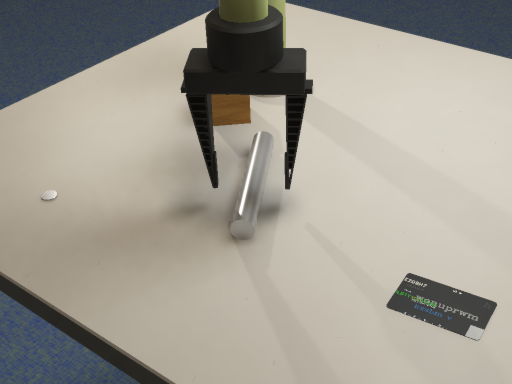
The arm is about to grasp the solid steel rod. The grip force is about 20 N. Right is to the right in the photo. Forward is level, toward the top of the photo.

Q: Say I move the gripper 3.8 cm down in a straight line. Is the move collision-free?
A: No
